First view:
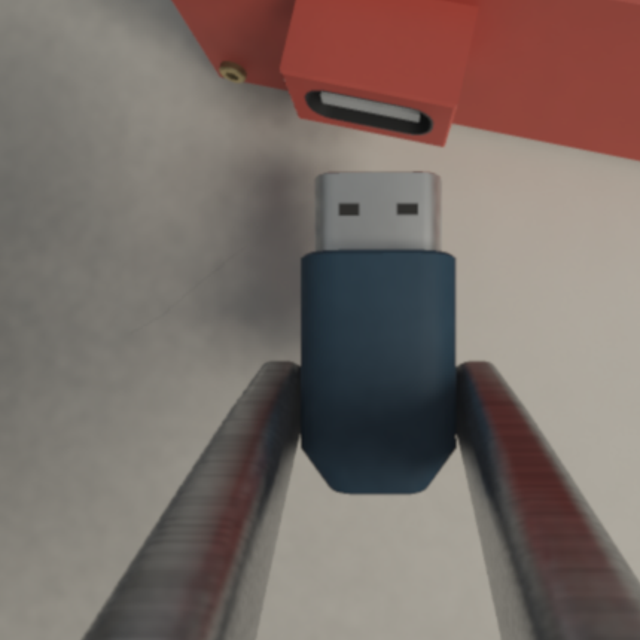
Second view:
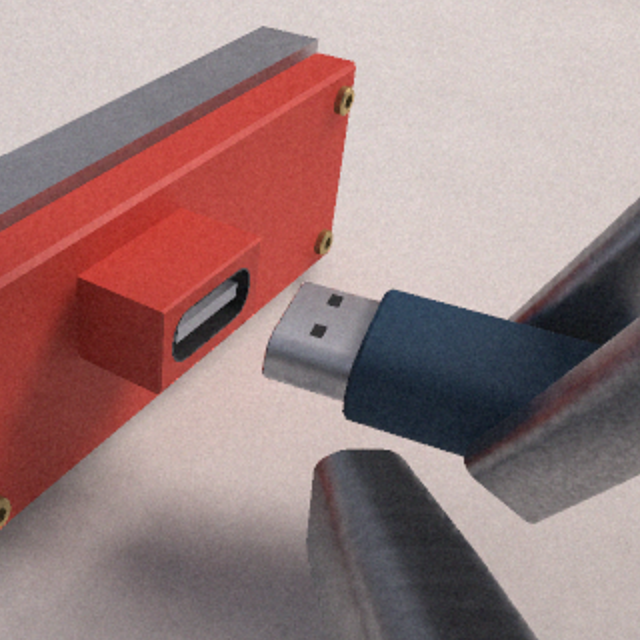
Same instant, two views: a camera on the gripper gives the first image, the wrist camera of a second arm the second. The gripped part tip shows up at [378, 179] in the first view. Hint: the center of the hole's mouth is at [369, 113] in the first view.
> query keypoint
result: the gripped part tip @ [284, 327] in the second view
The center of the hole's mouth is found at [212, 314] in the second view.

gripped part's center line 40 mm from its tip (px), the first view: [378, 446]
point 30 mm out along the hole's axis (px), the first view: [325, 306]
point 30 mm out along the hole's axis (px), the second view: [411, 395]
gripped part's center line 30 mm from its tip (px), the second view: [506, 392]
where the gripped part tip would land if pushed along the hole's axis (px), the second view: [226, 303]
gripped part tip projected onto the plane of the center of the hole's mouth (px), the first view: [391, 118]
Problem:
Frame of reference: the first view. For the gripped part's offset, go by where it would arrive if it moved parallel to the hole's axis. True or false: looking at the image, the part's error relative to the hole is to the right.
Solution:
True
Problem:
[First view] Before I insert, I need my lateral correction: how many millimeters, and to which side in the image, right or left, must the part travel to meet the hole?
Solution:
3.5 mm, left
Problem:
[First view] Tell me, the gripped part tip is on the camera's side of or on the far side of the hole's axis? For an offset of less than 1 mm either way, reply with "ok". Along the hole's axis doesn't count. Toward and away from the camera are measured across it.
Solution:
ok
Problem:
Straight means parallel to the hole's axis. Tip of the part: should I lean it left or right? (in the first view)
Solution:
Right.
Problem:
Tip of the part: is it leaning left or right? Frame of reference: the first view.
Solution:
Left.
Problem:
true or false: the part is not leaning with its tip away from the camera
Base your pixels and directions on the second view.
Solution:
true
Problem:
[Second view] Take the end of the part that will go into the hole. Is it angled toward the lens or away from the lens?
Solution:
Toward the lens
